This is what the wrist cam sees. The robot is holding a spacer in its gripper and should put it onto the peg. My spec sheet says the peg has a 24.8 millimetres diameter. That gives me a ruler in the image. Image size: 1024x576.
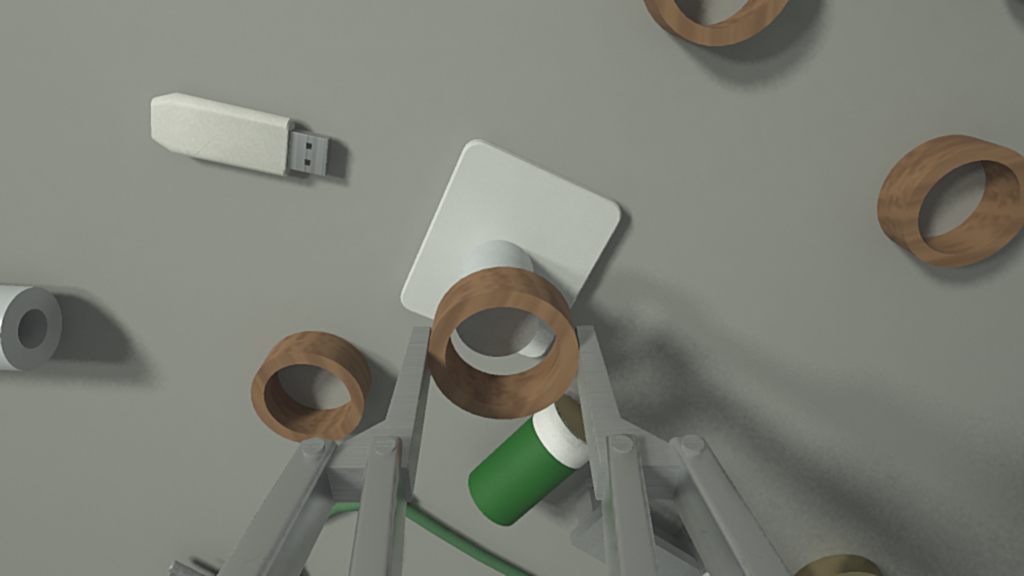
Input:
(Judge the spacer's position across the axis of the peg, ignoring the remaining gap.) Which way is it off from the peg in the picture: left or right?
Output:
Right
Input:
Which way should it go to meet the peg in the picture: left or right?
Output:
Left
